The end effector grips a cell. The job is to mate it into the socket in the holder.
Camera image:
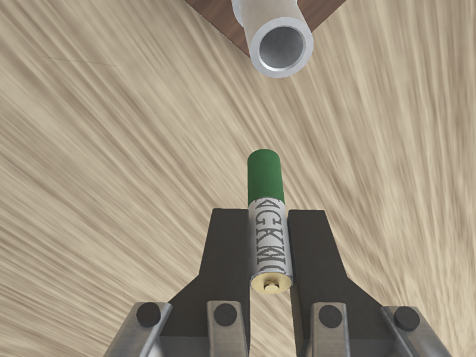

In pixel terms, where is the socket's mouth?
(281, 49)
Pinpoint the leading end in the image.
(263, 160)
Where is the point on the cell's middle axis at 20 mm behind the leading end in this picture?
(266, 207)
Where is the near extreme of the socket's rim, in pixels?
(277, 28)
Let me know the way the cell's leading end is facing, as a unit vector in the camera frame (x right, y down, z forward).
[0.01, -0.69, 0.73]
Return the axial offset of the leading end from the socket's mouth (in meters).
0.0007
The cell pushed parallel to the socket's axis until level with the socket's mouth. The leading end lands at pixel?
(263, 159)
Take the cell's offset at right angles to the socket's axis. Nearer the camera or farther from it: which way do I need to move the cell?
Nearer the camera.
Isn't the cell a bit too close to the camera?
No
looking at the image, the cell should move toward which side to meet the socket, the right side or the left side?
the right side
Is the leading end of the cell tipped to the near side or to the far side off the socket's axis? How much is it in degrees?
4° to the far side
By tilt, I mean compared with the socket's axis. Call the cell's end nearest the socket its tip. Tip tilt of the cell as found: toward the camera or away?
As found, the tip is tilted 4° away from the camera.
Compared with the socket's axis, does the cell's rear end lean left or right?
Left
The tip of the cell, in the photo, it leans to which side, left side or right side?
right
